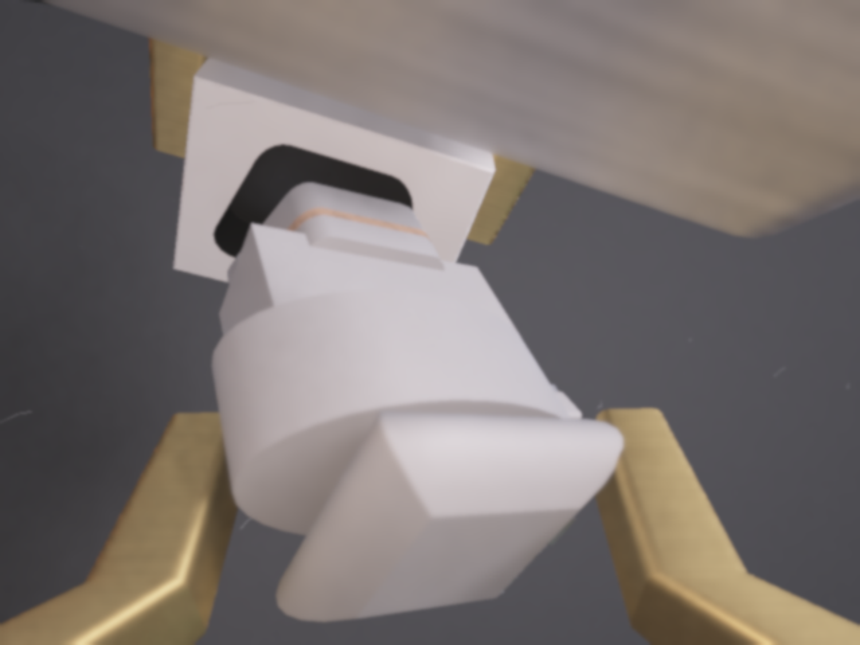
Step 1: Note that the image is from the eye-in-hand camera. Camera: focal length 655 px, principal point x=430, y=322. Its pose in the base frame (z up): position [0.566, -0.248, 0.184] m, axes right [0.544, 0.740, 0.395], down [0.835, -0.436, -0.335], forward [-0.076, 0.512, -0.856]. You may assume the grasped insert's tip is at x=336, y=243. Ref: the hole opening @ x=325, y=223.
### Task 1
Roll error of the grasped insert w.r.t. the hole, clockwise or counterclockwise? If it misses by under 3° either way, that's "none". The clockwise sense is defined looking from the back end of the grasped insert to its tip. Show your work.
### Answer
Across its tip, its midline runs from x=246, y=225 to x=413, y=257
Matched to the hole, that would run from x=243, y=236 to x=417, y=248
So it's rolled about 8° clockwise
Final answer: Clockwise
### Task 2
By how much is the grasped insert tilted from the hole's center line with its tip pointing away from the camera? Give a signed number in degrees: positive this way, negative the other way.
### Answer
-1
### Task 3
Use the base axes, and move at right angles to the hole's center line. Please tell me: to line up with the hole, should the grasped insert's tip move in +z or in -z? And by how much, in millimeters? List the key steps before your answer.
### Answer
Move right ≈ -2.6 mm, along [0.68, 0.71, 0.16]
Move away from the camera ≈ 0.0 mm, along [0.43, -0.21, -0.88]
z: -2.6 × 0.16 + 0.0 × -0.88 = -0.4 mm
Final answer: 0.4 mm -z
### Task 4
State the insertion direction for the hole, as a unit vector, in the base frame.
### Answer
[-0.59, 0.67, -0.46]
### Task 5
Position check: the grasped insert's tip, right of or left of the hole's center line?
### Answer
Right
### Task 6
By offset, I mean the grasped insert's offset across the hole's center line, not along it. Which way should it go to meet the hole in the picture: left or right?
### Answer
Left
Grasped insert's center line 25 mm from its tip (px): x=376, y=340
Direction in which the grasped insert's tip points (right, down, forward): [-0.34, -0.67, 0.66]
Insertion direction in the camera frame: [-0.01, -0.63, 0.78]
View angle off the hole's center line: 32°
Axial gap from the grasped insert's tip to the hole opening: 5.6 mm
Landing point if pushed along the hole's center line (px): x=339, y=226
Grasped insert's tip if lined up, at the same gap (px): x=321, y=239
